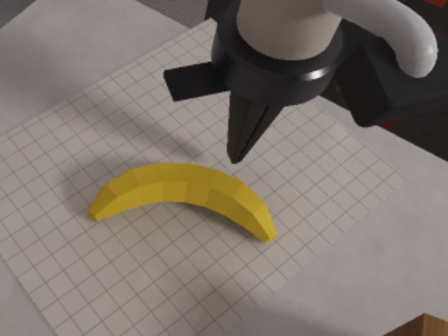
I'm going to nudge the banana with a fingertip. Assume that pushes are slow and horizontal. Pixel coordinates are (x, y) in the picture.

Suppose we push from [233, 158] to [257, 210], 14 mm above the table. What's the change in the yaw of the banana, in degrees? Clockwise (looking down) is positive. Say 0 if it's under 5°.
12
